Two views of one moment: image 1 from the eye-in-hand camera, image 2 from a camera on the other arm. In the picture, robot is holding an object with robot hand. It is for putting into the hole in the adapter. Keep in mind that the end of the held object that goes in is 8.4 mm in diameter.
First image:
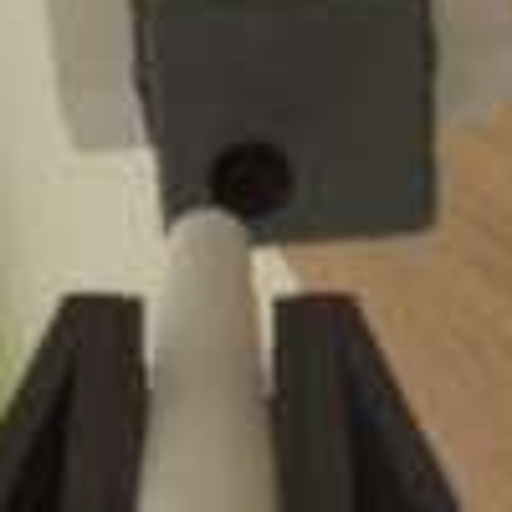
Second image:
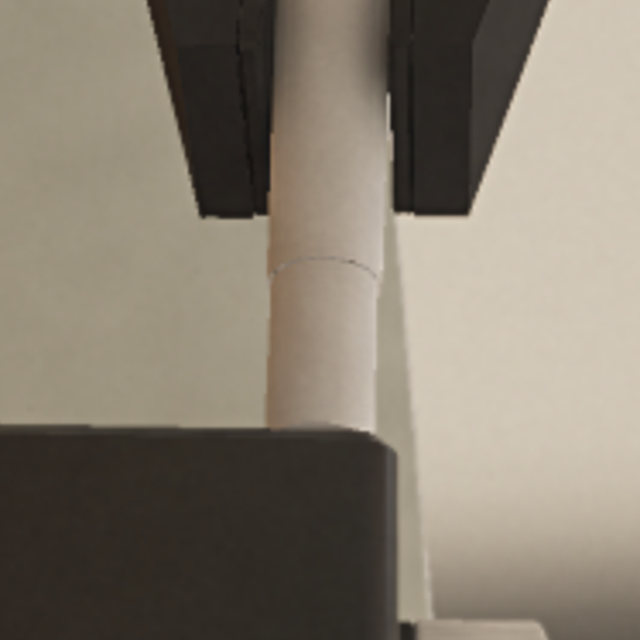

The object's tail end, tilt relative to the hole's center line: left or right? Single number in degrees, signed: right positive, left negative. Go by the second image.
1
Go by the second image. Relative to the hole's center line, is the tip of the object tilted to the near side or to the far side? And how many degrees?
1° to the far side
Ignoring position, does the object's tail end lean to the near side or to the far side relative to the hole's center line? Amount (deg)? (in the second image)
1° to the near side
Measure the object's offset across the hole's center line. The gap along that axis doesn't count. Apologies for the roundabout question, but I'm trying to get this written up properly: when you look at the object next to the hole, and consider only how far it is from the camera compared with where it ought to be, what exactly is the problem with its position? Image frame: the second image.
It's too far from the camera
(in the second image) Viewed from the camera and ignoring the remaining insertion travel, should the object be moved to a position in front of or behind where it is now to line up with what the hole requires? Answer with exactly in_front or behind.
in_front
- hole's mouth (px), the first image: (250, 180)
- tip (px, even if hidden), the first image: (208, 247)
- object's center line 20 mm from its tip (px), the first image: (208, 336)
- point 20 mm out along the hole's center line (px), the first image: (260, 261)
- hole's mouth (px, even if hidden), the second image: (252, 537)
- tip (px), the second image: (318, 445)
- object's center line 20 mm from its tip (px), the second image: (326, 219)
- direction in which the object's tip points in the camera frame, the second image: [-0.03, 0.94, -0.35]
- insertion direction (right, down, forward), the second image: [-0.01, 0.93, -0.36]
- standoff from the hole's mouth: 9.1 mm
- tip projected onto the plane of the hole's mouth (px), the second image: (317, 554)
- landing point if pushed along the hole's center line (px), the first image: (206, 211)
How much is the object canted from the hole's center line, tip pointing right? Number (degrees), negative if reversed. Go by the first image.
1
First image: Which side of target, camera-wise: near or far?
Far.
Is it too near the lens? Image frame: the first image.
No
